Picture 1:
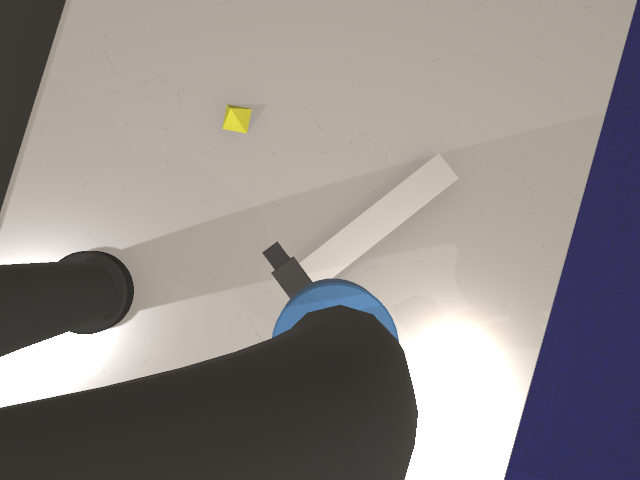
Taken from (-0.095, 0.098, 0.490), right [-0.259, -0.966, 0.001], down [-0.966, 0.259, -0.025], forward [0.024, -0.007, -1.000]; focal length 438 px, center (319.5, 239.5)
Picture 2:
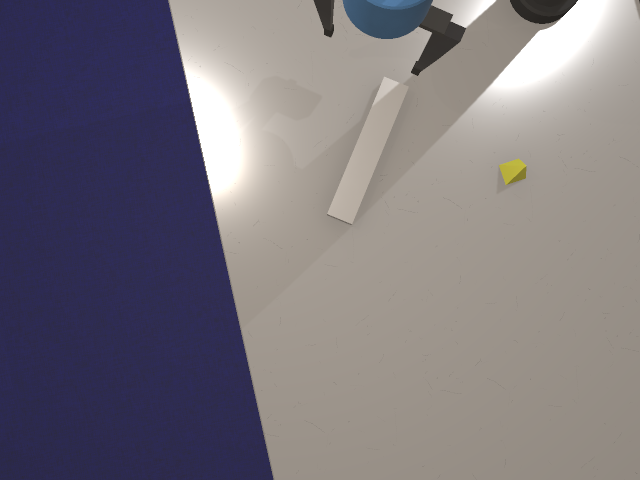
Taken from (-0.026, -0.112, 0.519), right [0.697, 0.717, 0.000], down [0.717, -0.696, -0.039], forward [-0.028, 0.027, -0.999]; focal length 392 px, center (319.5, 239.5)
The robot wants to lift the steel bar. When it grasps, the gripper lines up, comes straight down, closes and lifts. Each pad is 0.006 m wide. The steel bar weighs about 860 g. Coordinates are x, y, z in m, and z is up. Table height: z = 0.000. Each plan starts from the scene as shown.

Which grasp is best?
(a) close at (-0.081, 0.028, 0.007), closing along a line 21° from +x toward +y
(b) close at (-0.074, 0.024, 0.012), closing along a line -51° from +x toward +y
(a)

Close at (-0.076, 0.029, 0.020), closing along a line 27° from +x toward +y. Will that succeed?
No.

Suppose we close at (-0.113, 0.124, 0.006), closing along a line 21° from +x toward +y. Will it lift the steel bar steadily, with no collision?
No.

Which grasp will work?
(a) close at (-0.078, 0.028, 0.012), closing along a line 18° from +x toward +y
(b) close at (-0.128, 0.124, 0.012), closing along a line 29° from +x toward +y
(a)

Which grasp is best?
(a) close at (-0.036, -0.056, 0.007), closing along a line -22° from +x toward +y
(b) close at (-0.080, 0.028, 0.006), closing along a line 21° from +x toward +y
(b)

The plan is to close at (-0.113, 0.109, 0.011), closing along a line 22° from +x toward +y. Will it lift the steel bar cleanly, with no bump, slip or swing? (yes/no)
no

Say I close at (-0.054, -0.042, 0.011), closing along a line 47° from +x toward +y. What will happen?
It swings in the fingers, since they grip too far from its center of mass.

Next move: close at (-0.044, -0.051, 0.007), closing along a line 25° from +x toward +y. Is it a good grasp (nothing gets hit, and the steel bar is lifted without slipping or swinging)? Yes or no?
No
